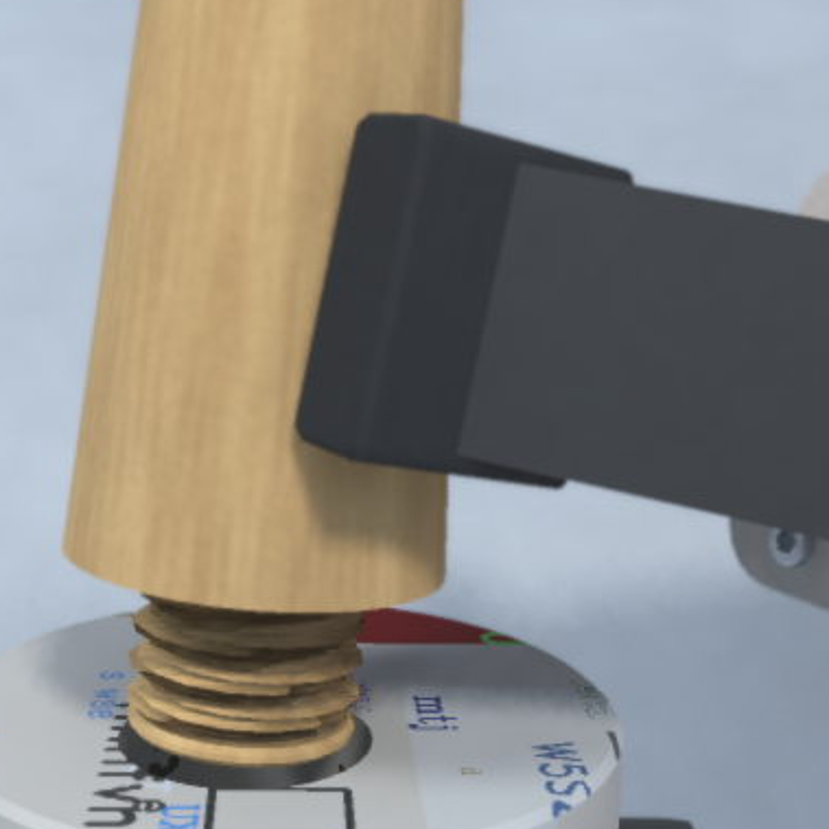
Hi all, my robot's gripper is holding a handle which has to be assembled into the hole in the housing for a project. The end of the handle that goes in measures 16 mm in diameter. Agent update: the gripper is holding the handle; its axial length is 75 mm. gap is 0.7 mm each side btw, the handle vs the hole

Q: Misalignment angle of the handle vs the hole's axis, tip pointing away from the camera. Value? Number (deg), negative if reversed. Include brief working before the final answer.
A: If it were straight, the handle would be seen about 68° from end-on
It's seen about 70° from end-on
Its tail end leans 70 - 68 = 2° farther from the camera, so its tip points closer to the camera
Final answer: -2

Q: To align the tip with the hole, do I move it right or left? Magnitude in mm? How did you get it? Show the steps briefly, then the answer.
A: Tip at (240, 726), hole at (245, 736)
Gap along the axis ≈ 0.7 mm
Pushed straight in, it lands at (240, 736)
Its miss has a component of 5.6 px left
Scale that way ≈ 14.64 px/mm
Offset = 5.6 / 14.64 = 0.4 mm
Final answer: 0.4 mm right

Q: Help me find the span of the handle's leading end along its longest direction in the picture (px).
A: 212

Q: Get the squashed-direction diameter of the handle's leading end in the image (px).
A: 75

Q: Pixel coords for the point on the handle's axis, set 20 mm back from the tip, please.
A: (265, 439)

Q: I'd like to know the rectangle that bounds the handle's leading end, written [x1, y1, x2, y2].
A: [133, 690, 345, 767]

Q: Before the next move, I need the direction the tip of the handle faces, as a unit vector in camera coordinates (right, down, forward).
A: [-0.09, 0.99, 0.14]
